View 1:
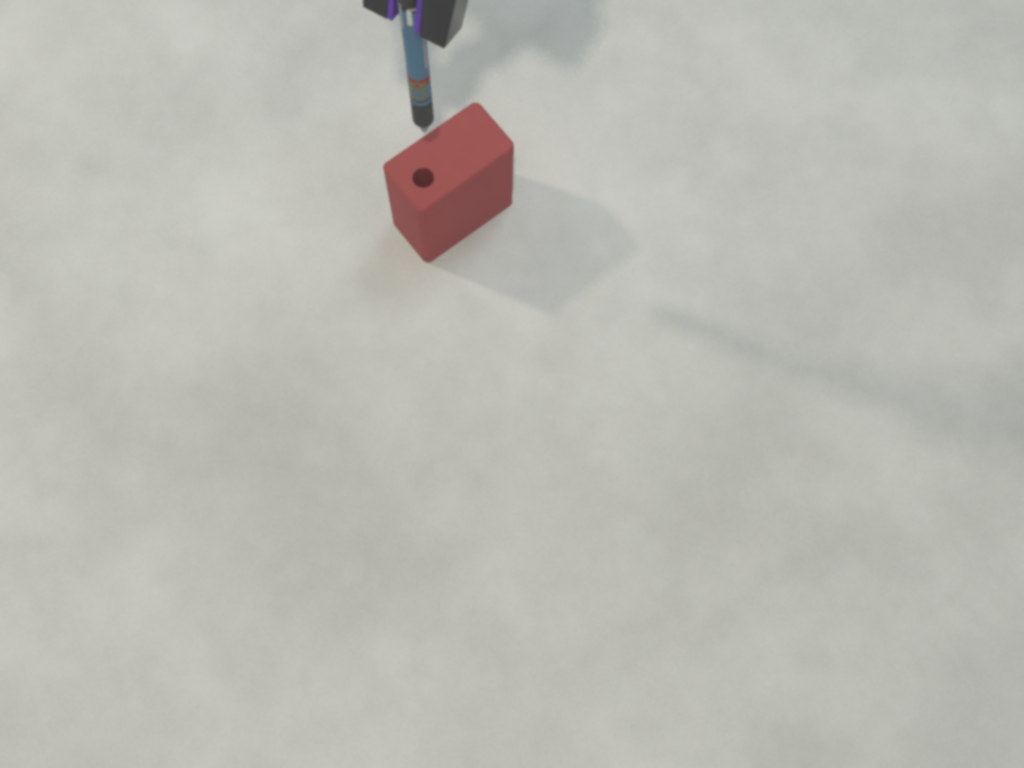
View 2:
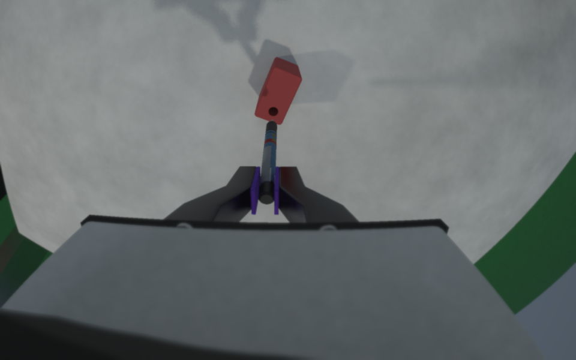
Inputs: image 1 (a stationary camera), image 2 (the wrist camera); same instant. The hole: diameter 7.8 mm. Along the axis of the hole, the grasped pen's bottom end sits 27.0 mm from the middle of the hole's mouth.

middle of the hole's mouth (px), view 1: [423, 177]
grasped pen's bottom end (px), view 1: [424, 132]
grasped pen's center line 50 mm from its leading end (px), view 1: [416, 52]
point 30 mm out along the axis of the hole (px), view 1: [418, 137]
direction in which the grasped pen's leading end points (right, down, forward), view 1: [-0.01, 0.29, 0.96]
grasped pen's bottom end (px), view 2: [272, 120]
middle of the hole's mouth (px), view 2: [273, 111]
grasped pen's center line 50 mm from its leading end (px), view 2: [269, 156]
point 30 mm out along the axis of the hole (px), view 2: [272, 126]
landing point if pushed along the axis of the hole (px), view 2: [273, 106]
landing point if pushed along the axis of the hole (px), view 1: [428, 168]
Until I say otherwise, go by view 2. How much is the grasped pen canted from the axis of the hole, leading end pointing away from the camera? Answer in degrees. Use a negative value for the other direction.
0.0
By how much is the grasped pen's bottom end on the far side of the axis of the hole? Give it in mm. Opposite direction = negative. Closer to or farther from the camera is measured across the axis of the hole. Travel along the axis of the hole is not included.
-4
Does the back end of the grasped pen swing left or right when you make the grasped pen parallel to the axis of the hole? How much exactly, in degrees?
left, 0.1°
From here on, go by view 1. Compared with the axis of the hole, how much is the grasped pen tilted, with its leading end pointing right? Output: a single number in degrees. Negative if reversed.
-0.1
